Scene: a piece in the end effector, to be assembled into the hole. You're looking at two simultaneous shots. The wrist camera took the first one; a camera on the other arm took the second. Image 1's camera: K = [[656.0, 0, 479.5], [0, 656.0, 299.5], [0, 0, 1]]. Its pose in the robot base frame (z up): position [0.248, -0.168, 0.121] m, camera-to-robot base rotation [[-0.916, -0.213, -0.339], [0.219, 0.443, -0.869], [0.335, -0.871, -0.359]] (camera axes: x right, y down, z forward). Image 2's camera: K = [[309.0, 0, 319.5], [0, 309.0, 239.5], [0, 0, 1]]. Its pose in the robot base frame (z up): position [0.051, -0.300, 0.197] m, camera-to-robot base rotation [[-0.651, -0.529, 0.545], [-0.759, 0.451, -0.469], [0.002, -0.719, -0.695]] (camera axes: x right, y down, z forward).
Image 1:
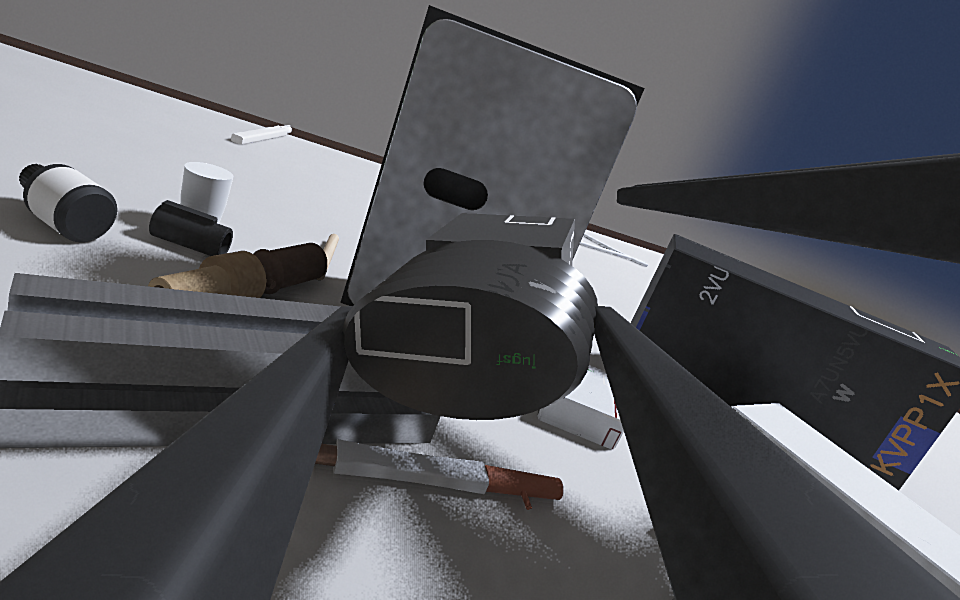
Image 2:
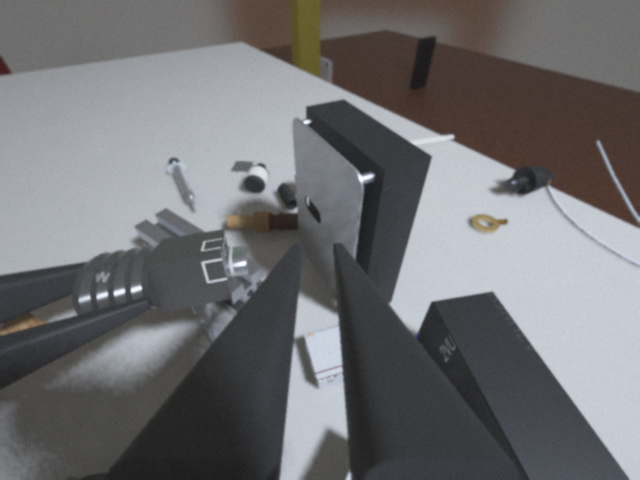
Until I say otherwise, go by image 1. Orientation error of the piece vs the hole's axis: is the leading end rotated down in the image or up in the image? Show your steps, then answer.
Leading end at (521, 255)
50 mm back along its center line: (487, 306)
If it were straight, that would be at (534, 322)
The difference has a component of 13.6 px up in the image
At about 3.88 px/mm, that's 13.6 / 3.88 = 3.5 mm
Its tail end leans asin(3.5 / 50) = 4° that way, so its leading end points down in the image
=> down
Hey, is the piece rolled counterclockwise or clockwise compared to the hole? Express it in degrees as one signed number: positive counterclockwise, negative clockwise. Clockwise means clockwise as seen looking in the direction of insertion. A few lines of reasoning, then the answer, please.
Across its leading end, its midline runs from (485, 253) to (559, 257)
Matched to the hole, that would run from (487, 241) to (556, 269)
So it's rolled about 20° counterclockwise
=> 20
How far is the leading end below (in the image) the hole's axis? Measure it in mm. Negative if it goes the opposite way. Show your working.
Leading end at (521, 255), hole at (455, 189)
Gap along the axis ≈ 54.2 mm
Pushed straight in, it lands at (513, 210)
Its miss has a component of 20.9 px down in the image
Scale that way ≈ 2.58 px/mm
Offset = 20.9 / 2.58 = 8.1 mm
=> 8.1
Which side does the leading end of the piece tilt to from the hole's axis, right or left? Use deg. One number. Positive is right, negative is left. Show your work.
Leading end at (521, 255)
50 mm back along its center line: (487, 306)
If it were straight, that would be at (534, 322)
The difference has a component of 46.4 px left
At about 4.23 px/mm, that's 46.4 / 4.23 = 11.0 mm
Its tail end leans asin(11.0 / 50) = 13° that way, so its leading end points right
=> 13
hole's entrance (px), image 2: (312, 209)
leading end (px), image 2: (246, 258)
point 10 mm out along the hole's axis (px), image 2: (299, 213)
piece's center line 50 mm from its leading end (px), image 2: (154, 275)
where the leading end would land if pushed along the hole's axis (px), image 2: (328, 230)
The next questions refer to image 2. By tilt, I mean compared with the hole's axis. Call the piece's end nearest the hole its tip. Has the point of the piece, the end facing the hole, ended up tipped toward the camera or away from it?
Toward the camera
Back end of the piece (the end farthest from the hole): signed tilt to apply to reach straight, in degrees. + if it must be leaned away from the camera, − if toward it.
-10°
